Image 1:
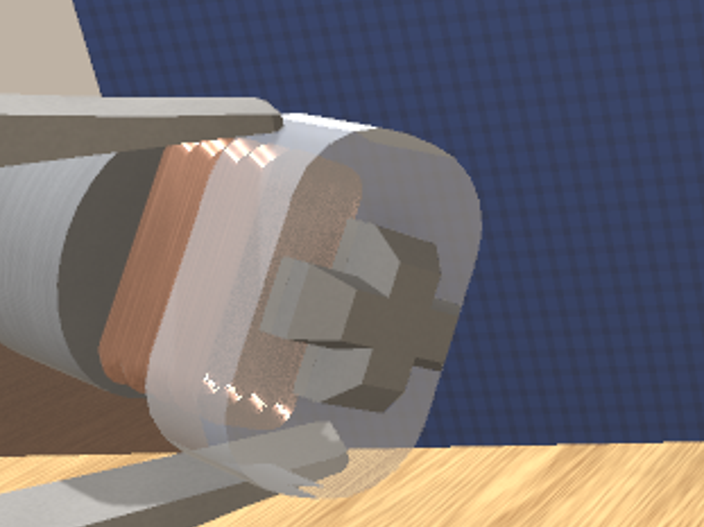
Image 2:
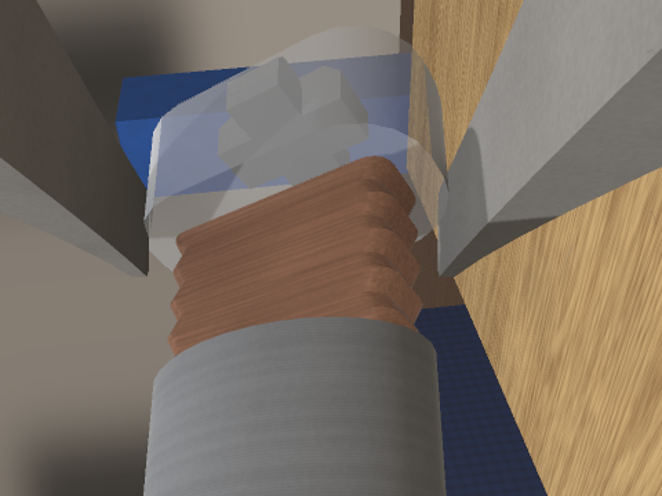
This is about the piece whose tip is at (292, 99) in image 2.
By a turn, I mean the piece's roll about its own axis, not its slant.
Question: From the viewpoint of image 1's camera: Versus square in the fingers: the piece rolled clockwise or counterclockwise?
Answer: clockwise
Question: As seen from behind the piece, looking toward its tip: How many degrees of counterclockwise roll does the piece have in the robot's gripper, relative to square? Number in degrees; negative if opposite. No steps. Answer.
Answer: +30.4
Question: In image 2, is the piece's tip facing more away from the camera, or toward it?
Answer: away
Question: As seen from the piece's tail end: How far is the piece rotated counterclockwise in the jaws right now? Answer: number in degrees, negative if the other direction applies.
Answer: +30.4
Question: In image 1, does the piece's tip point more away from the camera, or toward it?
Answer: toward
